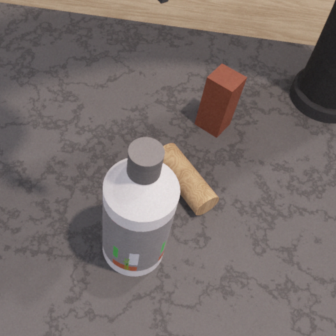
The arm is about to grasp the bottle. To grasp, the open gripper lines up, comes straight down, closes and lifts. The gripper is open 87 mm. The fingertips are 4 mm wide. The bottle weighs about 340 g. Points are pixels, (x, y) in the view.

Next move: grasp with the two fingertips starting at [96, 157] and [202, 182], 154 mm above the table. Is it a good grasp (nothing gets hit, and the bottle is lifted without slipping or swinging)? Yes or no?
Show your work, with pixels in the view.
Way in: clear.
The fingers overlap it by 22 mm from their tips.
Width at the pads: 27 mm
Once gripped, the pads press on it head-on.
Weight: about 340 g
Center of mass: [137, 216], 3 mm horizontally from the middle of where it's gripped
The pads can hold that.
Answer: Yes
